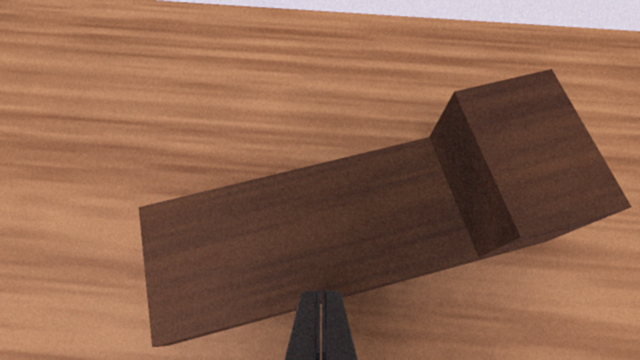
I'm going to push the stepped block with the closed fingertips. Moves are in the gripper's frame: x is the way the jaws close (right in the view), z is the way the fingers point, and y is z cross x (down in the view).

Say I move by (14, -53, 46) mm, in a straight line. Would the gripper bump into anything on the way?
No.
